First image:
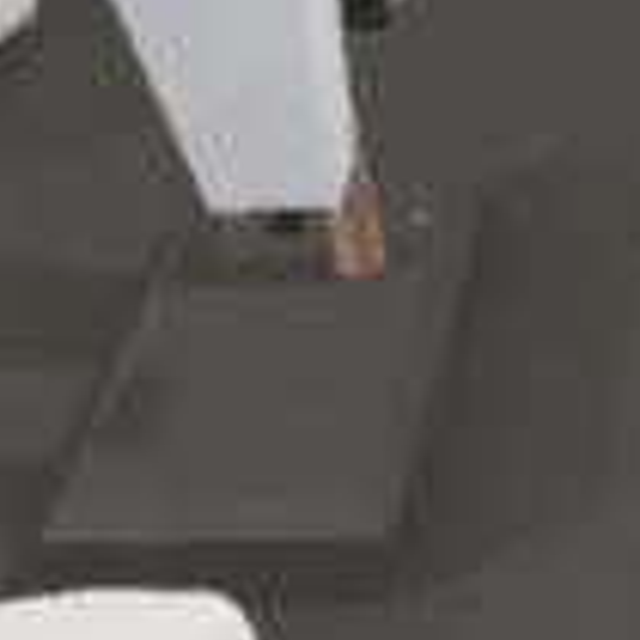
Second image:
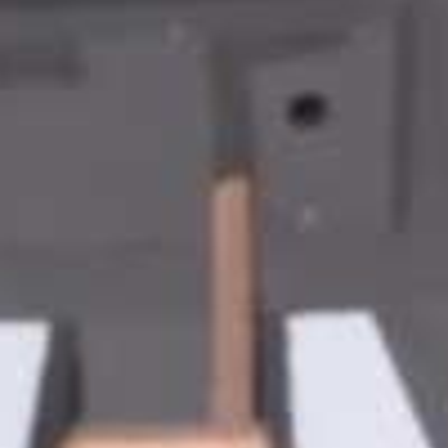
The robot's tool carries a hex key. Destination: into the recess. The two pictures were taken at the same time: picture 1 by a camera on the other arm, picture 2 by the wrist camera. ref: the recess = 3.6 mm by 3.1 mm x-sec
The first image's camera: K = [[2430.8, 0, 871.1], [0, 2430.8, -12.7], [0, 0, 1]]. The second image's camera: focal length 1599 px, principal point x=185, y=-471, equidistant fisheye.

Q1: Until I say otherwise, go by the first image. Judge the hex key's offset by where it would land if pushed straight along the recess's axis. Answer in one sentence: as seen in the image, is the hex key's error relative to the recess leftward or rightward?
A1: Its error is rightward.
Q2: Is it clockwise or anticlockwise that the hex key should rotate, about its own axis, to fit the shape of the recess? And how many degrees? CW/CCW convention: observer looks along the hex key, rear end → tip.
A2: Can't tell exactly from this view: somewhere between 14 degrees clockwise and 16 degrees anticlockwise. I'd look again from closer, or from another side.
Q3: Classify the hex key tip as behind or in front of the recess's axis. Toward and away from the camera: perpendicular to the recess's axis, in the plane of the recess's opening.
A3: in front
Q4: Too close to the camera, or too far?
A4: Too close.
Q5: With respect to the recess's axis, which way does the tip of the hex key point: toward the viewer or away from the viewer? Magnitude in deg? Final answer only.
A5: away, 3 degrees
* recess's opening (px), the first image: x=287, y=220
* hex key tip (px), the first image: x=362, y=265
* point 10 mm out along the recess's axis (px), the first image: x=264, y=109
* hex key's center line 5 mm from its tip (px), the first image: x=351, y=212
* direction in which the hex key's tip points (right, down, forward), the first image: [0.04, 0.82, 0.58]
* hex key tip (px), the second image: x=236, y=191
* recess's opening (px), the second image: x=308, y=111
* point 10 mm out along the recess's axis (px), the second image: x=323, y=180
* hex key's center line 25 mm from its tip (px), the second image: x=239, y=392
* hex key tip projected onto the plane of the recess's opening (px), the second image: x=236, y=190
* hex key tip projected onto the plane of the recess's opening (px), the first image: x=363, y=267
